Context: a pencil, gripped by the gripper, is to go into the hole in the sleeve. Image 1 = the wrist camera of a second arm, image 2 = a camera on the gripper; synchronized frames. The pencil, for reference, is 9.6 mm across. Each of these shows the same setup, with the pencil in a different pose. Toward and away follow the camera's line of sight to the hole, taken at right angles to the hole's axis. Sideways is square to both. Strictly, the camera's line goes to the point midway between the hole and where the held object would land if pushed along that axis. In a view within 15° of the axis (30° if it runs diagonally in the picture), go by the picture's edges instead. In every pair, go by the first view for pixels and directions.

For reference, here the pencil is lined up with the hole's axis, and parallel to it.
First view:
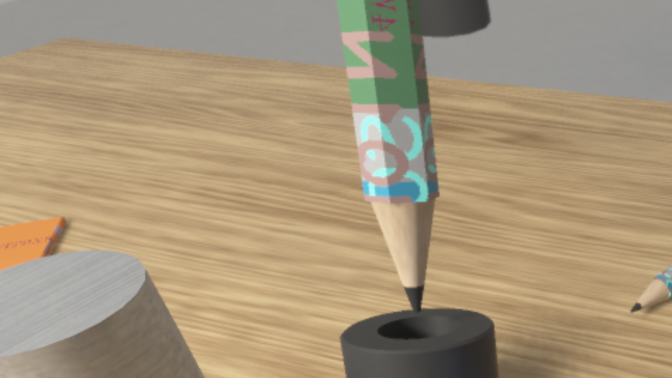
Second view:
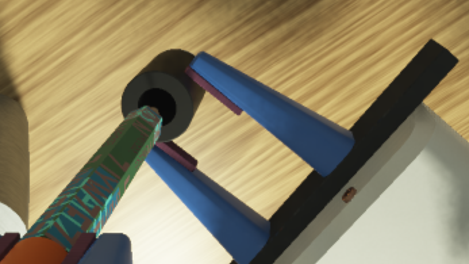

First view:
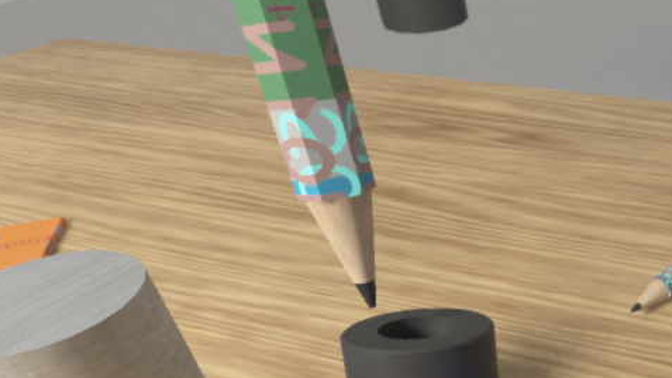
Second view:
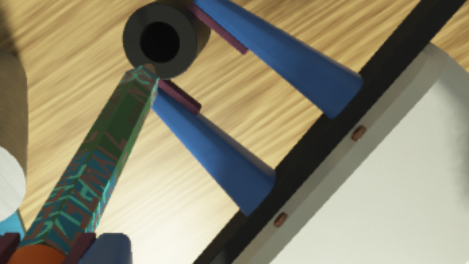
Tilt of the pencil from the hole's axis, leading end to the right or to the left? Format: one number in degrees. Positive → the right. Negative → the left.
8

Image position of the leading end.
(372, 306)

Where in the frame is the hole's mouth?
(419, 327)

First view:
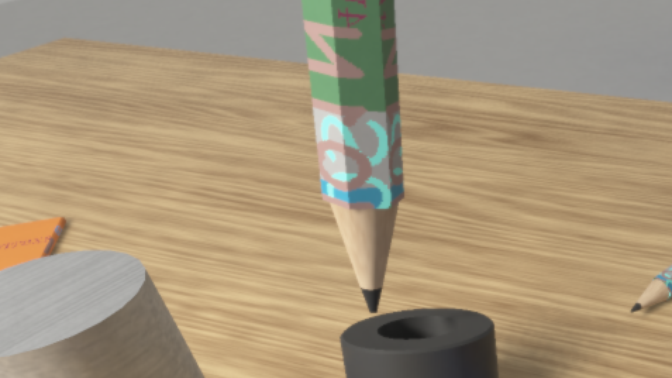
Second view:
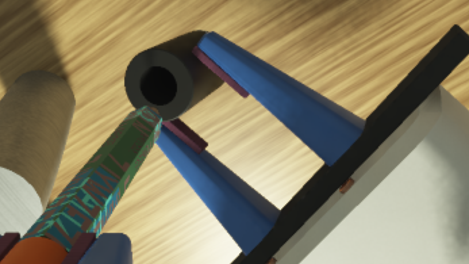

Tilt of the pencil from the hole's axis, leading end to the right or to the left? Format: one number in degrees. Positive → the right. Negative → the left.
-3

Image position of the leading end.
(373, 311)

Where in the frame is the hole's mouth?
(419, 327)

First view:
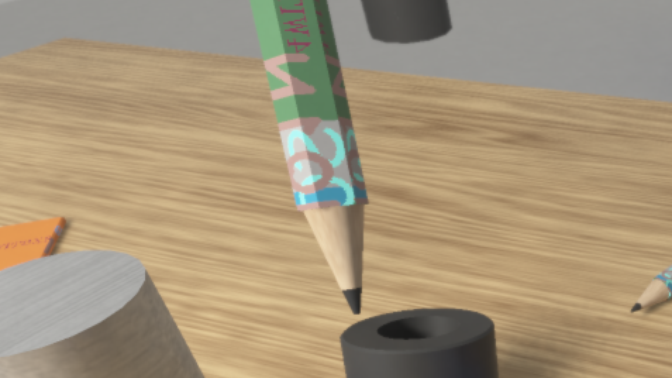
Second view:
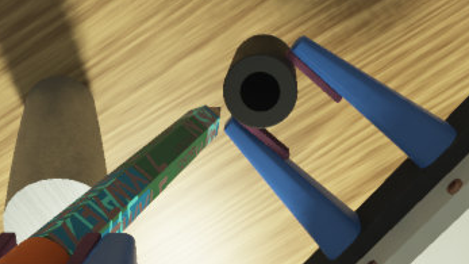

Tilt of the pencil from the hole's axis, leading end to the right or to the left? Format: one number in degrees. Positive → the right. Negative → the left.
4

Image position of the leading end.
(357, 314)

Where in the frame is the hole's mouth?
(419, 327)

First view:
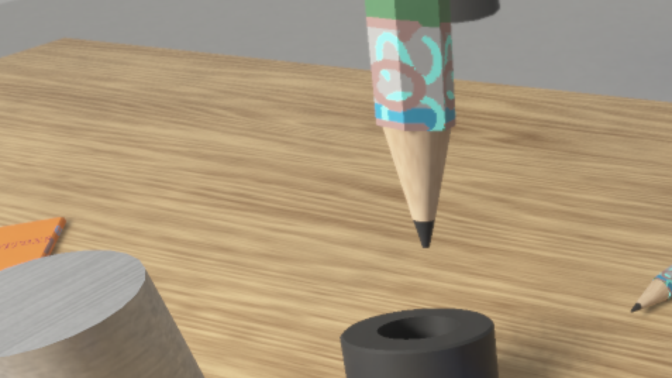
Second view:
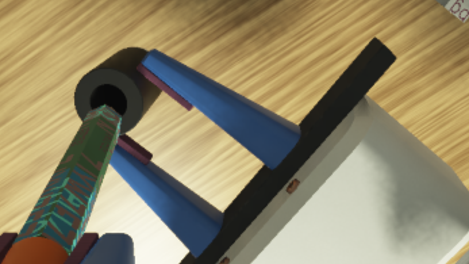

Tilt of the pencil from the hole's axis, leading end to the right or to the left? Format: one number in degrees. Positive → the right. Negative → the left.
-2

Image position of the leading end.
(426, 247)

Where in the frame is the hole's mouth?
(419, 327)
